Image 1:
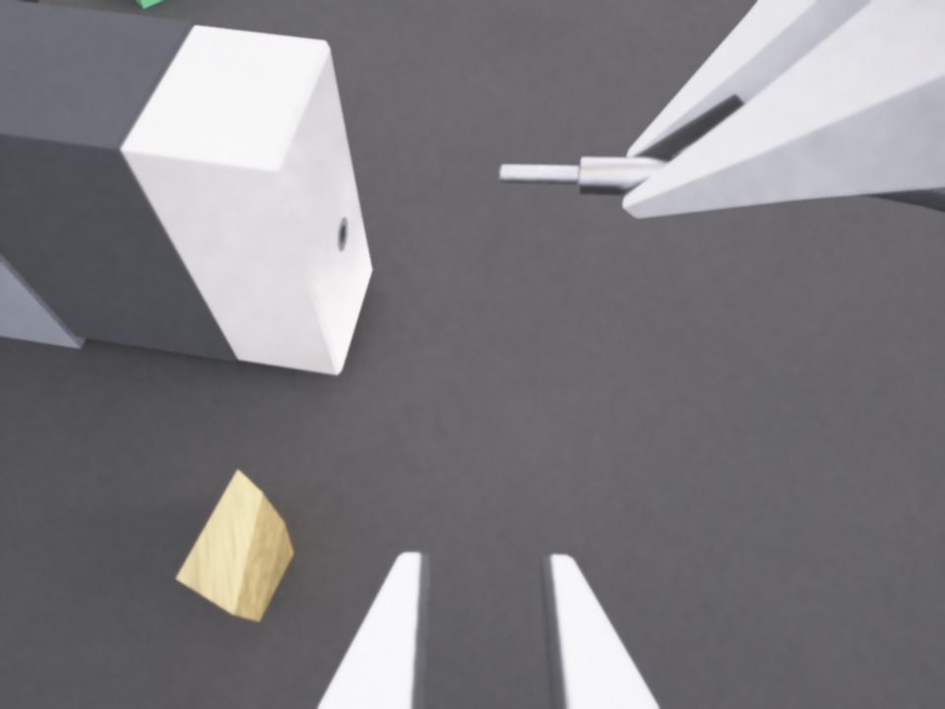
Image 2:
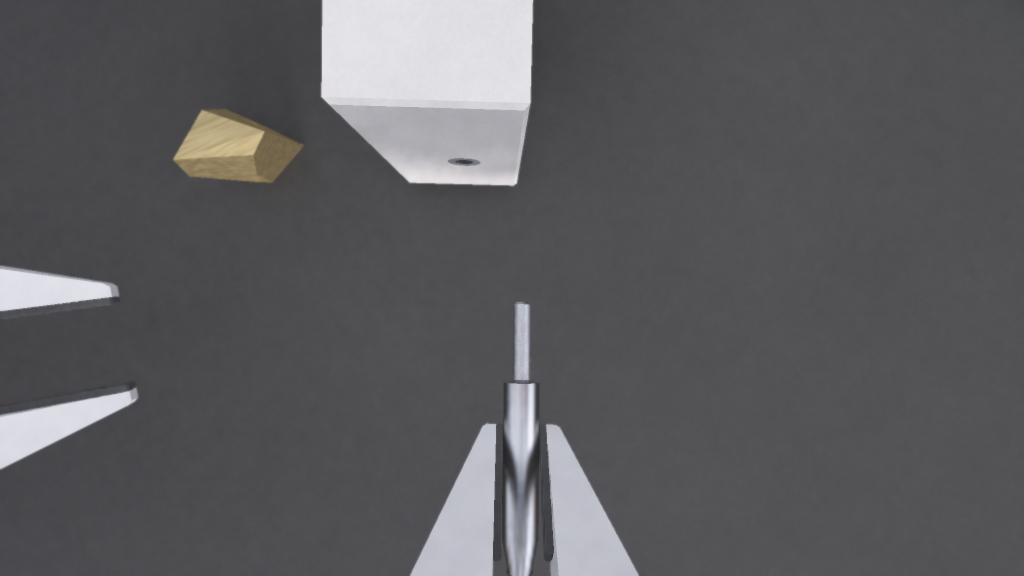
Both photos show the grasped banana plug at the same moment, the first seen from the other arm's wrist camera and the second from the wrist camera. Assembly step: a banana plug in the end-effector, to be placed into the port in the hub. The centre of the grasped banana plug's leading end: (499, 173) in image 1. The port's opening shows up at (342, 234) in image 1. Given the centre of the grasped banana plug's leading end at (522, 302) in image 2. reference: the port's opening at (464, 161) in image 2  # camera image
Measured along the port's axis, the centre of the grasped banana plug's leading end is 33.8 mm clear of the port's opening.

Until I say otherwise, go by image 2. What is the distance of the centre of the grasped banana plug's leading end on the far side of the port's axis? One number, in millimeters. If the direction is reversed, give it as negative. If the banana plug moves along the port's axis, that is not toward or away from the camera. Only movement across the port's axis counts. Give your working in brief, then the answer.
Image 2: leading end at (522, 302), port at (464, 161)
Image 1: leading end at (499, 173), port at (342, 234)
Let g be the gap along the axis, d the offset away from image 2's camera, and s the offset to the right in image 2
s ≈ 14.5 mm
In image 2 it looks 30.4 mm out along the axis: 0.98 g + 0.22 d - 0.01 s = 30.4
In image 1 it looks -18.1 mm across the axis (down is positive): 0.64 d - 0.77 s = -18.1
Solving: g = 33.6 mm, d = -10.8 mm
=> -10.8

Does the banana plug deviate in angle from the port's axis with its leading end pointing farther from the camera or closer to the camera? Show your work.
If it were straight, the banana plug would be seen about 94° from end-on
It's seen about 86° from end-on
Its rear end leans 94 - 86 = 8° closer to the camera, so its leading end points farther from the camera
=> farther
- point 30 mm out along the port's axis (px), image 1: (471, 252)
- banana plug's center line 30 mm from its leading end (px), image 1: (637, 176)
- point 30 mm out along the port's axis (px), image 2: (461, 283)
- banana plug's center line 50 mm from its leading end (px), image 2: (520, 531)
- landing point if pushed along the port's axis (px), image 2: (526, 152)
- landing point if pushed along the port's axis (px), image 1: (352, 154)

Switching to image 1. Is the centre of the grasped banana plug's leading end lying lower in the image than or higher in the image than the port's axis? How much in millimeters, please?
higher, 18.1 mm

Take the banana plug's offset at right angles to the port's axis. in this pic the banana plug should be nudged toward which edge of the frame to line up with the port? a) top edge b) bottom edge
b
